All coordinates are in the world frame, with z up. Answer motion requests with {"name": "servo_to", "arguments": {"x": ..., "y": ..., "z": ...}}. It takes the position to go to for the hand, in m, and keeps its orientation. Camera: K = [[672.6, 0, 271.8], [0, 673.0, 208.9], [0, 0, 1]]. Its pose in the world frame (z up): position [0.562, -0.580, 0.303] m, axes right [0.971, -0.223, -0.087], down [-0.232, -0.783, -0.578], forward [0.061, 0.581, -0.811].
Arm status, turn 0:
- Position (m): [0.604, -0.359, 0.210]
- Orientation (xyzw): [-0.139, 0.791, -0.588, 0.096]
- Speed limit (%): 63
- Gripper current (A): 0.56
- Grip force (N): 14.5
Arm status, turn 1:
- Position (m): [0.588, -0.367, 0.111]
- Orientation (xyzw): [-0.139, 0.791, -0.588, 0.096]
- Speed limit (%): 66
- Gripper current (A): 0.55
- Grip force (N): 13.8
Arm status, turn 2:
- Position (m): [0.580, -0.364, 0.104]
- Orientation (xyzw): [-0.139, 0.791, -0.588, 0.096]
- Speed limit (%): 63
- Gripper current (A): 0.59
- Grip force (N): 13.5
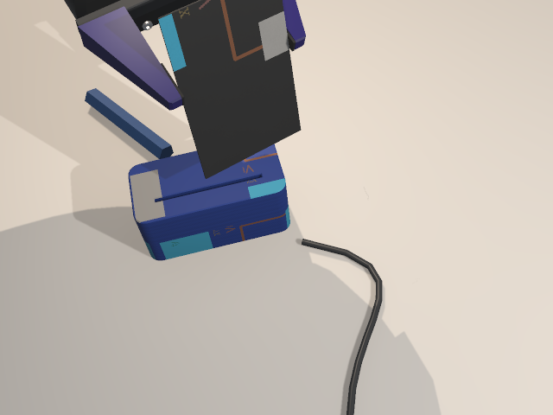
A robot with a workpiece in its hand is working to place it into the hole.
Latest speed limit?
63%
